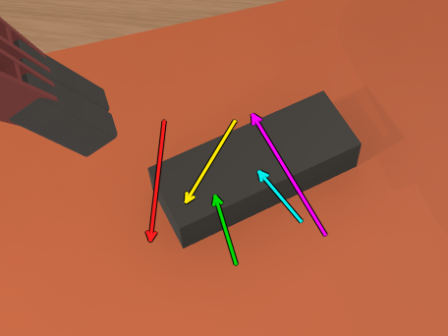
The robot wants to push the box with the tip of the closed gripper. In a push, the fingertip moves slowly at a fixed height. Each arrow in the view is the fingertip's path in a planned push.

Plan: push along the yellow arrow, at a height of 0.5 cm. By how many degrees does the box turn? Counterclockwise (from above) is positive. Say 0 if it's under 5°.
22
